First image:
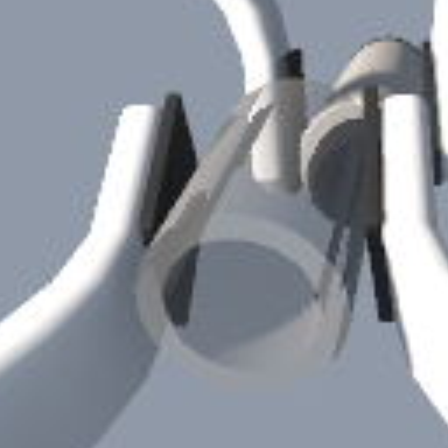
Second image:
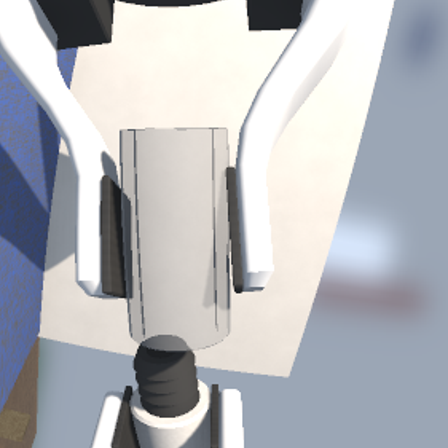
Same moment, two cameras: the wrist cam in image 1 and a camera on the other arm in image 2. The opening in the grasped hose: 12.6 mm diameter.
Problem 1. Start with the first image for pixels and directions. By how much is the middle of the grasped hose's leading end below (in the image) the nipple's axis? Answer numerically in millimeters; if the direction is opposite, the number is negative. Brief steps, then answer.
Leading end at (301, 150), nipple at (355, 185)
Gap along the axis ≈ 8.1 mm
Pushed straight on, it lands at (310, 137)
Its miss has a component of 47.5 px up in the image
Scale that way ≈ 8.28 px/mm
Offset = 47.5 / 8.28 = 5.7 mm
Answer: -5.7

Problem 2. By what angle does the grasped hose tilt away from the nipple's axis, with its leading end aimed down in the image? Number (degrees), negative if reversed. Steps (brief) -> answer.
Leading end at (301, 150)
30 mm back along its center line: (249, 286)
If it were straight, that would be at (256, 222)
The difference has a component of 66.9 px down in the image
At about 11.41 px/mm, that's 66.9 / 11.41 = 5.9 mm
Its back end leans asin(5.9 / 30) = 11° that way, so its leading end points up in the image
Answer: -11
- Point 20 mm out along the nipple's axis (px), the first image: (341, 232)
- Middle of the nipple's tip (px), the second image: (162, 348)
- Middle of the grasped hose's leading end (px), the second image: (180, 330)
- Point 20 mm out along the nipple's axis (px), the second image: (148, 253)
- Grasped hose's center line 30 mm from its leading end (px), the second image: (173, 151)
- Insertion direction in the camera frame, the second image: [0.04, 0.95, 0.32]
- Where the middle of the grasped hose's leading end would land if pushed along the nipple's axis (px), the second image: (185, 368)

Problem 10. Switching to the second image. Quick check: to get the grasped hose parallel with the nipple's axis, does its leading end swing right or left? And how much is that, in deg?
Right, 4 deg
